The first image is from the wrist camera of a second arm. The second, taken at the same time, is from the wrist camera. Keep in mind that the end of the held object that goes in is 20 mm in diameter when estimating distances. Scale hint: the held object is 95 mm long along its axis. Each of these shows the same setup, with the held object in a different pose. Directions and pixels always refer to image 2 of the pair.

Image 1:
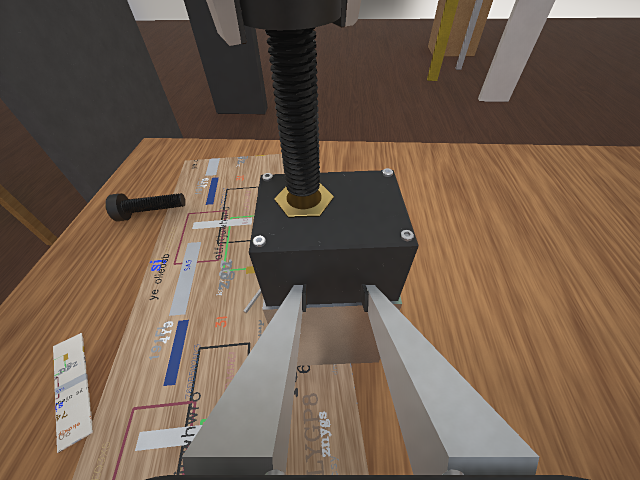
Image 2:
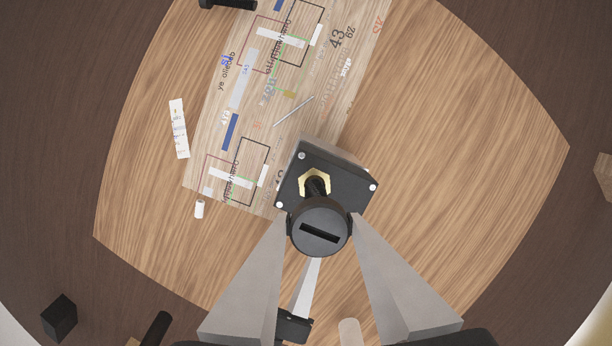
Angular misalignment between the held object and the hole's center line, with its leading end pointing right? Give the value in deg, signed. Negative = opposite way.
0

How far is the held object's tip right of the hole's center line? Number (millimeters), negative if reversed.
0.0

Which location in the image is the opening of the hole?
(314, 185)

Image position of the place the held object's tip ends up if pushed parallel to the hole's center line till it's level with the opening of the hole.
(314, 185)

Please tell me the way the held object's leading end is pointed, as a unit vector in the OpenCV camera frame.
[0.00, -0.24, 0.97]

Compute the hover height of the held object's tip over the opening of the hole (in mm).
8.3 mm

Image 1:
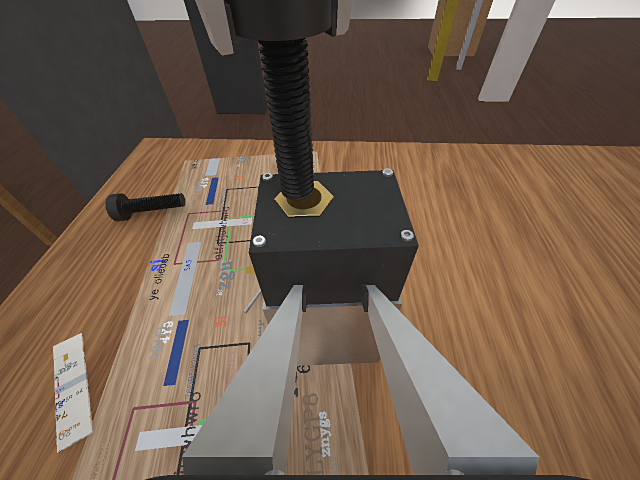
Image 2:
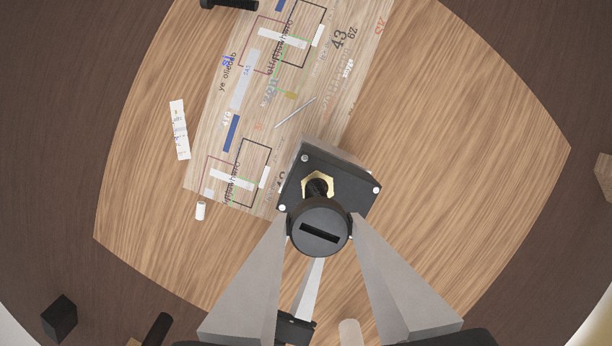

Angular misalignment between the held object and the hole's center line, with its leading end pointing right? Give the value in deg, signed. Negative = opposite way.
0

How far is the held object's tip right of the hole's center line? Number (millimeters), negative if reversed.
-2.6

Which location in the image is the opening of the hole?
(317, 188)

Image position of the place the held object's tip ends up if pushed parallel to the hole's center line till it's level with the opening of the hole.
(314, 186)

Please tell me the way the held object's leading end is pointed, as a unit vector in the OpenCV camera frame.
[0.00, -0.24, 0.97]

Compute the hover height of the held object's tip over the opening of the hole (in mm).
5.2 mm
